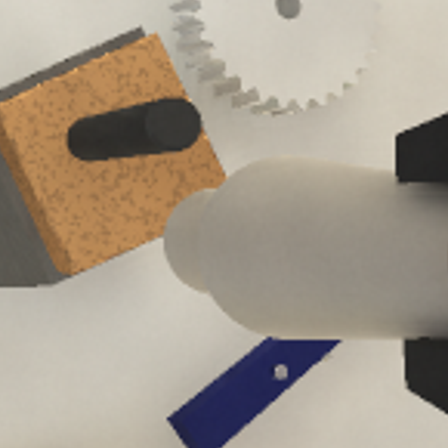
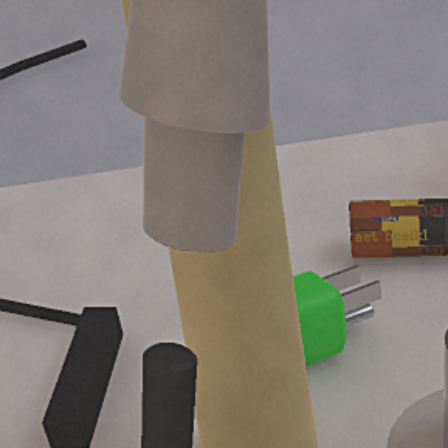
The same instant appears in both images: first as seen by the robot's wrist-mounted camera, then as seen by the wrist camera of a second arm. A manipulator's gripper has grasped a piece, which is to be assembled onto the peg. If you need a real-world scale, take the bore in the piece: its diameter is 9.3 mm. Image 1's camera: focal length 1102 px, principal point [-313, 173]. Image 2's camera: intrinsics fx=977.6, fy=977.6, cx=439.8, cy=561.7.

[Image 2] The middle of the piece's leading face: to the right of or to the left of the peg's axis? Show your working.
Leading end at [190, 233], peg at [170, 353]
Gap along the axis ≈ 13.8 mm
Pushed straight on, it lands at [186, 304]
Its miss has a component of 13.9 px to the right
Scale that way ≈ 5.82 px/mm
Offset = 13.9 / 5.82 = 2.4 mm
=> Right
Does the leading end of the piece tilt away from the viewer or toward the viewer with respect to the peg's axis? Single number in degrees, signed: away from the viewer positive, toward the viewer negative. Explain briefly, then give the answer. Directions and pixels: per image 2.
Leading end at [190, 233]
30 mm back along its center line: [198, 50]
If it were straight, that would be at [198, 50]
The difference has a component of 0.0 px toward the viewer
At about 1.77 px/mm, that's 0.0 / 1.77 = 0.0 mm
Its rear end leans asin(0.0 / 30) = 0° that way
=> 0
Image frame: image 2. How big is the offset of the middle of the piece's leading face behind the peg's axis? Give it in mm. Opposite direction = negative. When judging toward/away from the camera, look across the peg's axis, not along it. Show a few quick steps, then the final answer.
Image 2: leading end at [190, 233], peg at [170, 353]
Image 1: leading end at [216, 241], peg at [175, 123]
Let g be the gap along the axis, d the offset away from image 2's camera, and s the offset to the right in image 2
s ≈ 2.4 mm
In image 2 it looks 21.1 mm out along the axis: 0.87 g + 0.5 d = 21.1
In image 1 it looks 18.3 mm across the axis (down is positive): 1.0 d - 0.02 s = 18.3
Solving: g = 13.7 mm, d = 18.3 mm
=> 18.3
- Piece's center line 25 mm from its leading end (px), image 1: [303, 248]
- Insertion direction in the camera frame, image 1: [0.04, 0.03, 1.00]
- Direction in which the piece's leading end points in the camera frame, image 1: [0.04, 0.03, 1.00]
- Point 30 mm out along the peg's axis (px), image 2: [177, 178]
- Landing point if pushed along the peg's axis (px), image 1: [179, 238]
